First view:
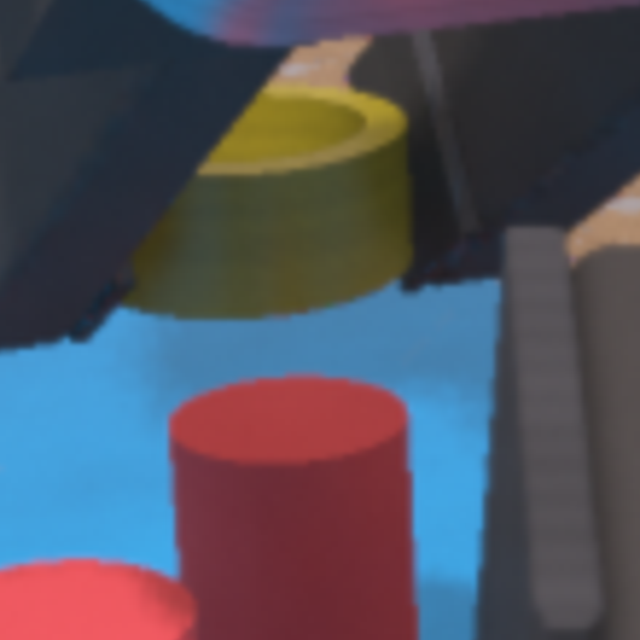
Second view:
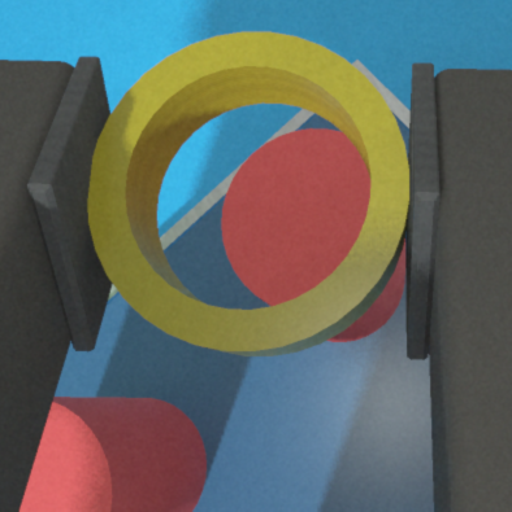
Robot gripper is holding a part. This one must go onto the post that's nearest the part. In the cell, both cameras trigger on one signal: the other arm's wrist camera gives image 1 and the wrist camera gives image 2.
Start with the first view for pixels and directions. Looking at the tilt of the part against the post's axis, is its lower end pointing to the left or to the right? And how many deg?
0°
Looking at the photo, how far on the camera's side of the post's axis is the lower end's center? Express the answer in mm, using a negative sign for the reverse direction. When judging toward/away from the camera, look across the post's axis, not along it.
2.8
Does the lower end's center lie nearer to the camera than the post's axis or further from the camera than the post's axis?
nearer
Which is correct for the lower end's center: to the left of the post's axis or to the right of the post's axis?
left
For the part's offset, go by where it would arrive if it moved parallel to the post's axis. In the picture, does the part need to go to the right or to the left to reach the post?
It needs to go to the right.
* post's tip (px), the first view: (288, 417)
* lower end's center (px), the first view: (246, 266)
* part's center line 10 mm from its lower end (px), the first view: (240, 161)
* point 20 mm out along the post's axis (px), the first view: (276, 213)
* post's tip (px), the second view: (314, 218)
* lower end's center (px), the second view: (265, 207)
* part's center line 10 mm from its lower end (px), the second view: (252, 189)
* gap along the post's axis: 16.0 mm
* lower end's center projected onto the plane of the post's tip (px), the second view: (282, 231)
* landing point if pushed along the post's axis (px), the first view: (255, 430)
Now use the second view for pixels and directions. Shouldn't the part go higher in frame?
Yes
